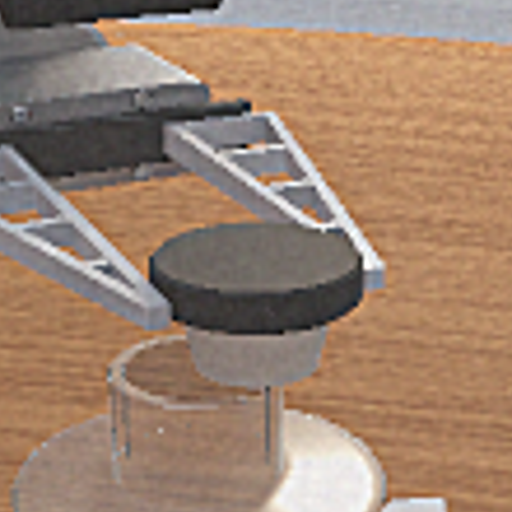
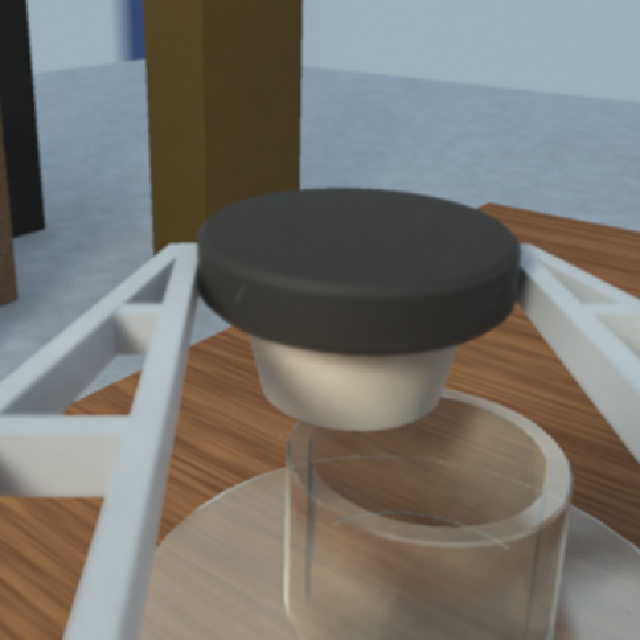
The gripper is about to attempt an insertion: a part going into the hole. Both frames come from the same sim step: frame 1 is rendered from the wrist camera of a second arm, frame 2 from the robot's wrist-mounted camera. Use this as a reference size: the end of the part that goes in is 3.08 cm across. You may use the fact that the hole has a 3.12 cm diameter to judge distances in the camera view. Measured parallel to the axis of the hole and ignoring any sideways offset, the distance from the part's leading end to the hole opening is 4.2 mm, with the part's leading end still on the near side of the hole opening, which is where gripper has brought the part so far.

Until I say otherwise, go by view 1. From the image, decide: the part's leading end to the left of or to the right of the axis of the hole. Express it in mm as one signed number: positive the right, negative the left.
+12.8
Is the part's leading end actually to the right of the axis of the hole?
Yes
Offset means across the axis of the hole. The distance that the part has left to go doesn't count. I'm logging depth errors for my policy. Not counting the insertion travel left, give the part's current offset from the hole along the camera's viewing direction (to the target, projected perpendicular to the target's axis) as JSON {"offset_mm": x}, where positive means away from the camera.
{"offset_mm": -6.6}
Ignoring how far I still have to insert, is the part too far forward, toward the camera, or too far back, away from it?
It's too far forward.
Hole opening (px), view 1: (195, 367)
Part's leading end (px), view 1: (256, 361)
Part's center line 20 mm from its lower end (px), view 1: (256, 270)
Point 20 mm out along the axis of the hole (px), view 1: (193, 279)
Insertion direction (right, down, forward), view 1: [-0.03, 0.87, 0.49]
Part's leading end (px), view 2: (350, 383)
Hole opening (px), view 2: (425, 452)
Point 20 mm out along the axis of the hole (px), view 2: (435, 314)
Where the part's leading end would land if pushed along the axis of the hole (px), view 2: (349, 408)
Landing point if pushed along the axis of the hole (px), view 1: (256, 379)
